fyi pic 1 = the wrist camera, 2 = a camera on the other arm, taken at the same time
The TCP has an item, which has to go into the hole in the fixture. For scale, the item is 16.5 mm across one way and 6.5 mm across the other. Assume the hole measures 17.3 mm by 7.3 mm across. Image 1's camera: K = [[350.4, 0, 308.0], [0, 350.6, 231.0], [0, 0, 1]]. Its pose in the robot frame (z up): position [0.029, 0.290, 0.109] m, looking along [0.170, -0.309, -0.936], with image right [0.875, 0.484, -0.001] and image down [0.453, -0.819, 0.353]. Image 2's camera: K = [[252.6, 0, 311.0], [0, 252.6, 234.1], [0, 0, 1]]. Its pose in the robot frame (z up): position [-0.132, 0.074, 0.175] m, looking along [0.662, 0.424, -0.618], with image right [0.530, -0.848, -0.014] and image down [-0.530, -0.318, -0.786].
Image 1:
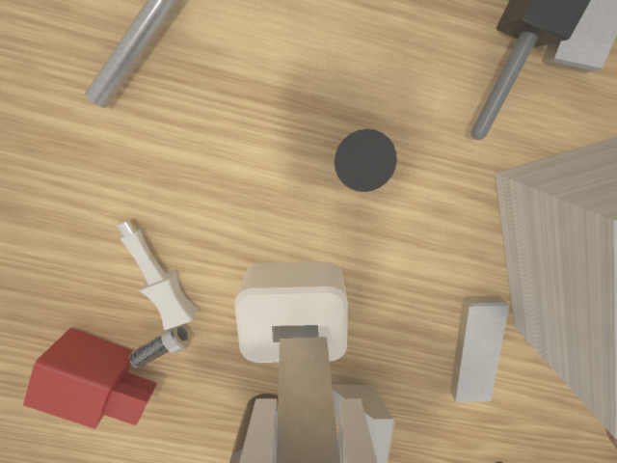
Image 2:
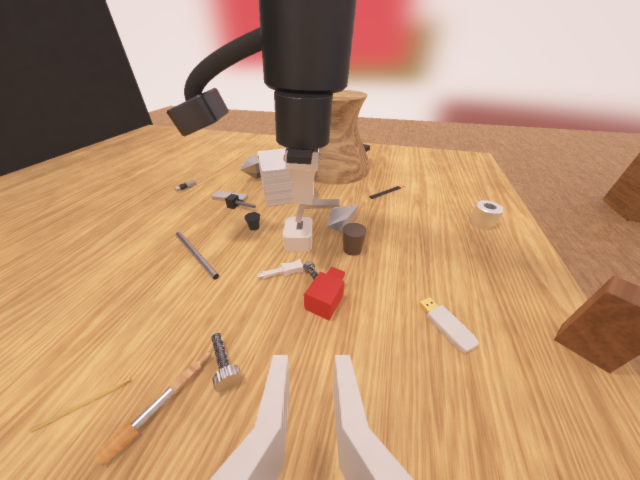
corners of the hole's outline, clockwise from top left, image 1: (271, 325), (318, 325), (318, 341), (272, 342)
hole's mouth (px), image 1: (295, 333)
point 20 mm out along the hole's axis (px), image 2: (299, 211)
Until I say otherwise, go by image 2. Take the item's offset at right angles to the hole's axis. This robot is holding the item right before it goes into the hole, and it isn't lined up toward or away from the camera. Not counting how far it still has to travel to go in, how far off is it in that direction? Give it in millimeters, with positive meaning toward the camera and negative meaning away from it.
-3 mm
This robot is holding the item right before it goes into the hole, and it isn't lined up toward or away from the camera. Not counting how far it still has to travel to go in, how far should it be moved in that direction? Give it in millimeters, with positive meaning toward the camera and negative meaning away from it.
+3 mm
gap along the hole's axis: 7 mm
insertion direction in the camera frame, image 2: [0.01, 0.79, 0.62]
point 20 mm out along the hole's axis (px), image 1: (293, 372)
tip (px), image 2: (298, 219)
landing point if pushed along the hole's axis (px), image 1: (303, 330)
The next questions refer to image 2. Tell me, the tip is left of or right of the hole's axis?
left
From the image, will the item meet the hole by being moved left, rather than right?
No
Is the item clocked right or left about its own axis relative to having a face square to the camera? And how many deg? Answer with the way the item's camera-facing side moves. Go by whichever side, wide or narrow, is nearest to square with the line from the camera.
Unclear from this view: probably between 11 degrees left and 18 degrees right. I'd look again from closer, or from another side.
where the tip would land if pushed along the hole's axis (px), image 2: (298, 223)
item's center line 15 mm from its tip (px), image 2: (301, 208)
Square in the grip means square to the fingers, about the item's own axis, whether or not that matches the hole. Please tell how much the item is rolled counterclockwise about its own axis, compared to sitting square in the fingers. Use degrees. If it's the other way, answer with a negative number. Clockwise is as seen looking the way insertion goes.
0
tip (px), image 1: (303, 341)
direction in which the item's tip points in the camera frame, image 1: [-0.05, -0.59, 0.80]
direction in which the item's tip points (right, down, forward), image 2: [-0.26, 0.78, 0.57]
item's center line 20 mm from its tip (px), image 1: (305, 396)
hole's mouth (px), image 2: (299, 225)
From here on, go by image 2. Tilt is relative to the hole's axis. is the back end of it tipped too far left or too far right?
right
